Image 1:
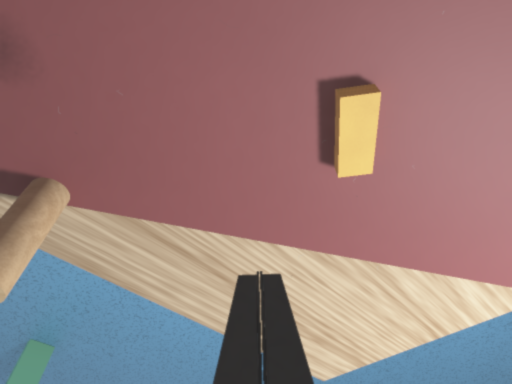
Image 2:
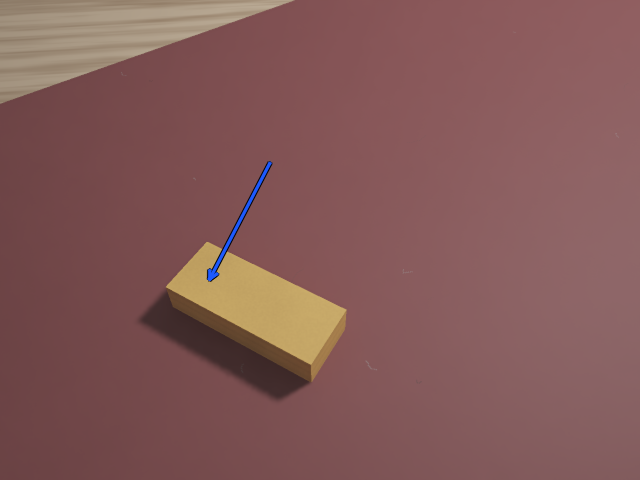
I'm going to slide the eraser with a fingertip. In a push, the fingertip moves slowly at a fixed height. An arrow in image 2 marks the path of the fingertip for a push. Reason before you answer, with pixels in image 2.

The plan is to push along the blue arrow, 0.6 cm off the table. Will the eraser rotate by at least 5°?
Center of mass: [256, 308]
Path: [269, 163] to [209, 279]
Looking along the push, its line passes 1.9 cm right of the center of mass.
Pushing on the right turns it counterclockwise.
Answer: Yes
